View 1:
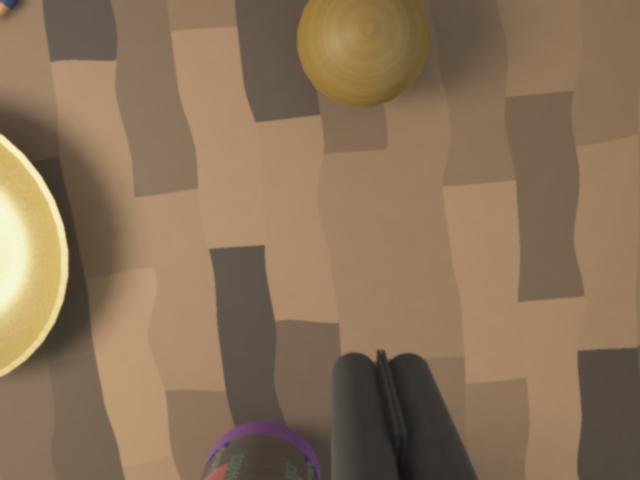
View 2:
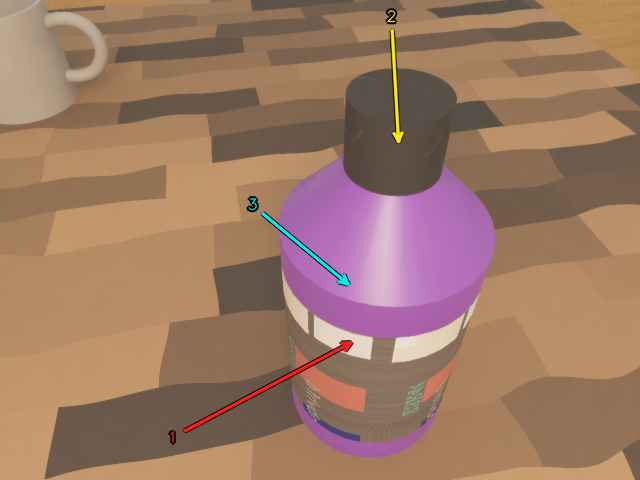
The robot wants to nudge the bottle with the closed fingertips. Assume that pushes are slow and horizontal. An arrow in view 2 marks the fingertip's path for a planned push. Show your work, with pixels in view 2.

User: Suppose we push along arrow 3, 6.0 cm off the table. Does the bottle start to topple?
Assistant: Center of mass: [375, 304]
Path: [263, 213] to [347, 283]
The push is 6.0 cm up, and the edge of the base is 3.4 cm past the center of mass.
Tipping takes table friction over about 0.6, and most tables have less.
Answer: No
